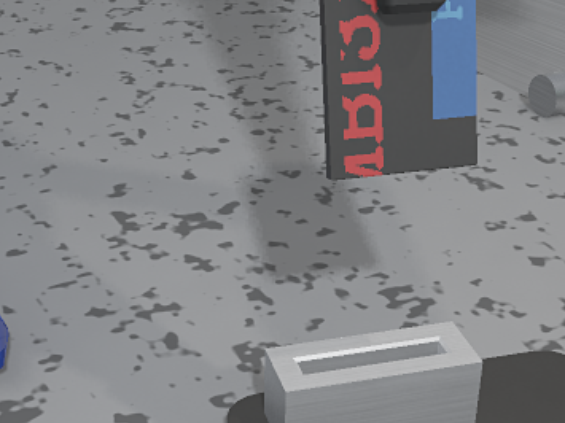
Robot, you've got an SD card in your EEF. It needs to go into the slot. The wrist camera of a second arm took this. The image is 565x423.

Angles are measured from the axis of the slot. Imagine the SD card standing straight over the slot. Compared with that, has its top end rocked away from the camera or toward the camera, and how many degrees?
Away from the camera, 16 degrees.
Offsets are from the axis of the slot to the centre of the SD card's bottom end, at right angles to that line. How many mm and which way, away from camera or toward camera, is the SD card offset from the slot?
4 mm toward the camera.
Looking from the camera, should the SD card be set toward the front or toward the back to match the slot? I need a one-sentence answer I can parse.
It should be set toward the back.
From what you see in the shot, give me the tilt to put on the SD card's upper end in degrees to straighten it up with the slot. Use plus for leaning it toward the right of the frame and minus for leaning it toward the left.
6°
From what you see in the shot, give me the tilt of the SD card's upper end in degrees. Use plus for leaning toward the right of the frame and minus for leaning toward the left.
-6°
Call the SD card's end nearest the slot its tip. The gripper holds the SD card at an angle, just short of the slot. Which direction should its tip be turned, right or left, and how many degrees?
Left, 6 degrees
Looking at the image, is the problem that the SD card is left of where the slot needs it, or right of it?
It's right of it.
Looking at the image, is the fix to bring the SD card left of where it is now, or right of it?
The fix is to bring it left.
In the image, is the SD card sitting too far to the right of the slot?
Yes
